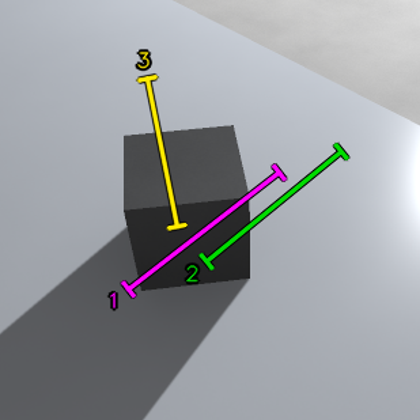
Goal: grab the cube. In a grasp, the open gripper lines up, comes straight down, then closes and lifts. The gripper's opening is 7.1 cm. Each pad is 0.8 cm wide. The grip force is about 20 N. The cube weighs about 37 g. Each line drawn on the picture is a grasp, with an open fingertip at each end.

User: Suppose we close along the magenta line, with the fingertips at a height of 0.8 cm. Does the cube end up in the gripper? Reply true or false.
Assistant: true
